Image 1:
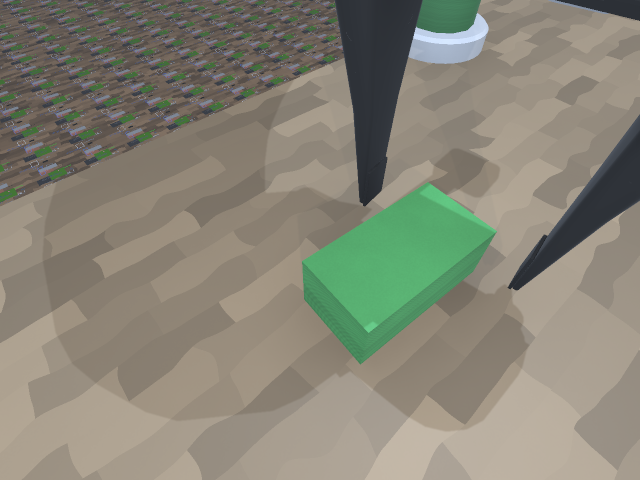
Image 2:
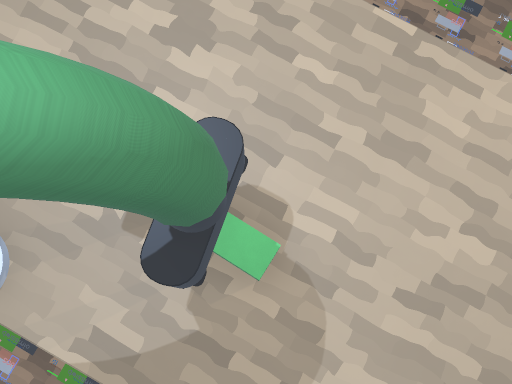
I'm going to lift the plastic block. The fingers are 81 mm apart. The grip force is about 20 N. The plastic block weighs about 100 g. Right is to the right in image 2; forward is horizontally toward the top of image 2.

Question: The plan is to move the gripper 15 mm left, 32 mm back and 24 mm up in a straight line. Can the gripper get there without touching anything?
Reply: No
